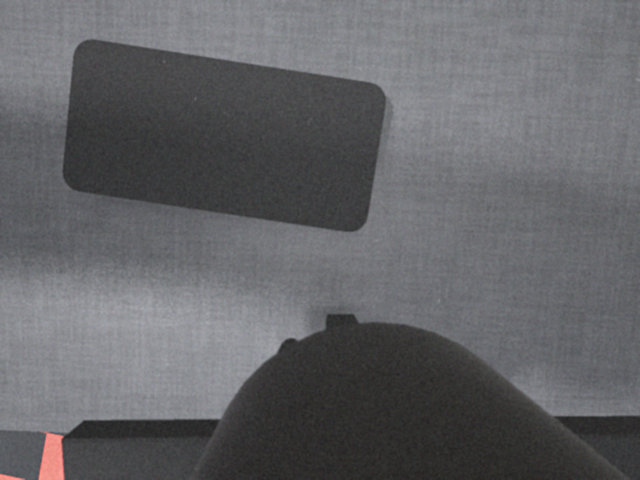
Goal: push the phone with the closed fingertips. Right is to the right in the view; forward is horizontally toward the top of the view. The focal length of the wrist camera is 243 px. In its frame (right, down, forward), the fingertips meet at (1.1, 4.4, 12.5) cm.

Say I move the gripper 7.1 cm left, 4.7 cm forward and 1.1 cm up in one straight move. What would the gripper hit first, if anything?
Nothing
